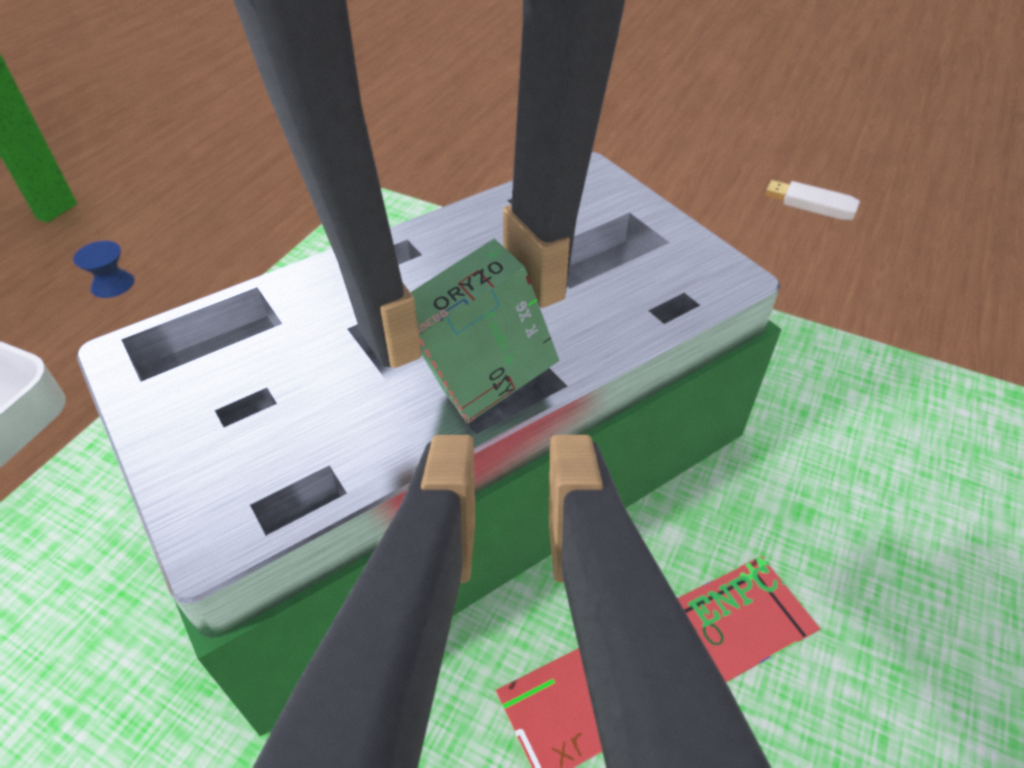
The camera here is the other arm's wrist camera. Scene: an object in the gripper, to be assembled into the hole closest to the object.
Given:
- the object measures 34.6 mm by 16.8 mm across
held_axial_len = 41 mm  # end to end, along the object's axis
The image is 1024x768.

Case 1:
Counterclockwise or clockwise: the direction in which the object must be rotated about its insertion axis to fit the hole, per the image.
counterclockwise
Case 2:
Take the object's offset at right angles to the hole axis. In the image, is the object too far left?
Yes
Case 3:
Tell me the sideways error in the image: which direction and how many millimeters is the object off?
Left, 2.3 mm
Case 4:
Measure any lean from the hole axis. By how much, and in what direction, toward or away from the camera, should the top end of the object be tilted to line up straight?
4° away from the camera
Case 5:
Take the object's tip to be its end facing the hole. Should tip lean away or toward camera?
toward
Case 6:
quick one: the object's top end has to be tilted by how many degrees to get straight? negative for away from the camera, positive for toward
-4°
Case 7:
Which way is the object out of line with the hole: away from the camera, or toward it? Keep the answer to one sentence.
It is out of line away from the camera.
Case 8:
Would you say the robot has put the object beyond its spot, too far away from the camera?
Yes
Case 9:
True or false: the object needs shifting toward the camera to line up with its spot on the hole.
True
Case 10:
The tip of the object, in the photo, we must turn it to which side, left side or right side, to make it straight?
left
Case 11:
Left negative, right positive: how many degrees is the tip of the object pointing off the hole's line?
16°
